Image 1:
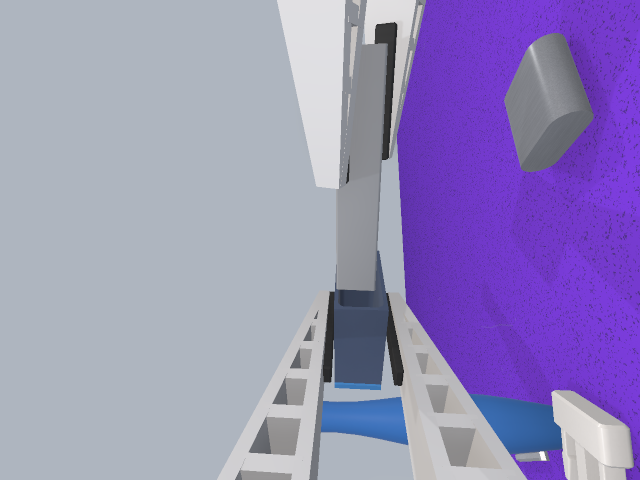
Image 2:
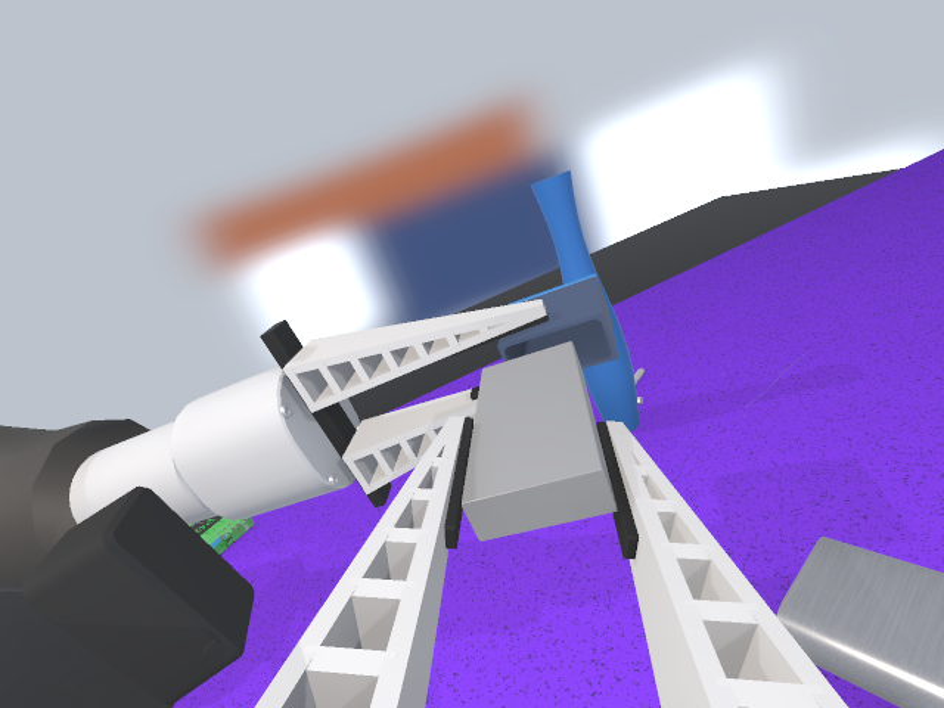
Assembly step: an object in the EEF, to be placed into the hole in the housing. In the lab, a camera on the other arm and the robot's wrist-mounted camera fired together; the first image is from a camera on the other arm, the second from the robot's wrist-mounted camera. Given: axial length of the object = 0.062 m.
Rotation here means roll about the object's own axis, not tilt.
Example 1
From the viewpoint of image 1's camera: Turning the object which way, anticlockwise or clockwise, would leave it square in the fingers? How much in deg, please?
clockwise, 21°

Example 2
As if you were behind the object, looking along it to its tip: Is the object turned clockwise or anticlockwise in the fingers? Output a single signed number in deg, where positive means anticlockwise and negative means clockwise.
21

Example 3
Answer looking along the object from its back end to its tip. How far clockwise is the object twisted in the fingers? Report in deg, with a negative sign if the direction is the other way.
-21
